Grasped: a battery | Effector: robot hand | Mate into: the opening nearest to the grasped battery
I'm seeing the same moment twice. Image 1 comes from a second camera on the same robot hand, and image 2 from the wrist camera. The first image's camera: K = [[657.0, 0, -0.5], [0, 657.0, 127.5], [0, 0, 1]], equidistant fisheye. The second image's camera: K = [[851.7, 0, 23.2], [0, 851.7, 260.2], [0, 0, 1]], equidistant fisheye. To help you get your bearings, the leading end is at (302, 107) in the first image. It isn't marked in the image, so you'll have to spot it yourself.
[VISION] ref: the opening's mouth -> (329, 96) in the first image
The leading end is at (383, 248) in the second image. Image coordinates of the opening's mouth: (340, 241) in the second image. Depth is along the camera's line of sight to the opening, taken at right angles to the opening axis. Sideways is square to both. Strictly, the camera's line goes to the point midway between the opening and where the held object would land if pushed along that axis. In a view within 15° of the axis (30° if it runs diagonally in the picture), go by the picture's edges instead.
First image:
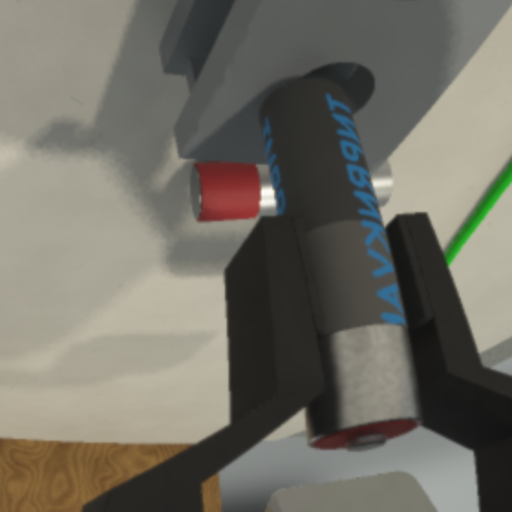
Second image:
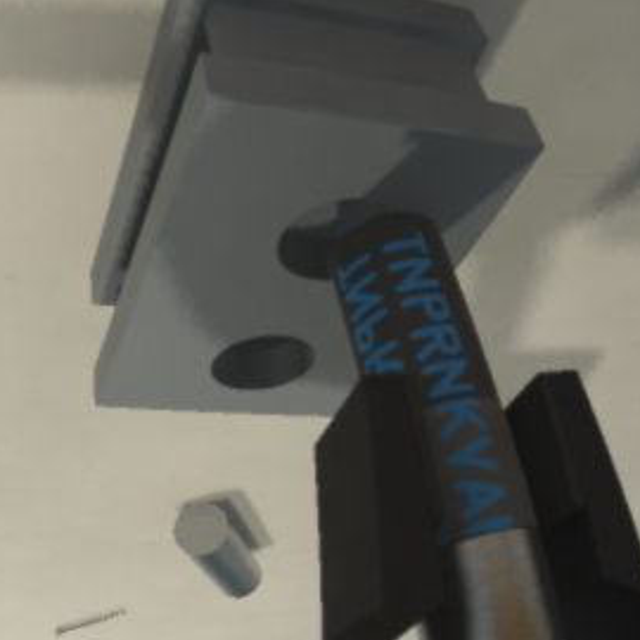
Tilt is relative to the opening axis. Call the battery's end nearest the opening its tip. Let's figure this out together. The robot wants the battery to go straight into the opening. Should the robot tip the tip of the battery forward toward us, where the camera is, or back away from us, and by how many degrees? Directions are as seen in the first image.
Forward toward us, 2 degrees.

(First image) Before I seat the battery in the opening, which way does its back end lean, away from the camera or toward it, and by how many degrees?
Toward the camera, by 2 degrees.

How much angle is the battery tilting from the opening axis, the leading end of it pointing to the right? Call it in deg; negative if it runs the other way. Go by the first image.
+2

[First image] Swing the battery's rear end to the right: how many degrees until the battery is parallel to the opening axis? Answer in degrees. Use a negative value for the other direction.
+2

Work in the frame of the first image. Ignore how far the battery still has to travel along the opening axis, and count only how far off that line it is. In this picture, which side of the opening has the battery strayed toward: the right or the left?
It has strayed toward the left.

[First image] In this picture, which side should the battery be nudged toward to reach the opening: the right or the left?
It should be nudged toward the right.
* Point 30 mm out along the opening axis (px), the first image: (384, 270)
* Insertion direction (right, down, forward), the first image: [0.02, -0.79, 0.61]
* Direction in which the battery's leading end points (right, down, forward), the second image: [-0.03, -0.80, 0.60]
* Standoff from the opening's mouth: 1.7 mm
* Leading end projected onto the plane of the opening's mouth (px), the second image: (380, 237)
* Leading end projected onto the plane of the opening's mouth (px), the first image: (299, 99)

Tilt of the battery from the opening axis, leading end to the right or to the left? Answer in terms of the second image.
Left
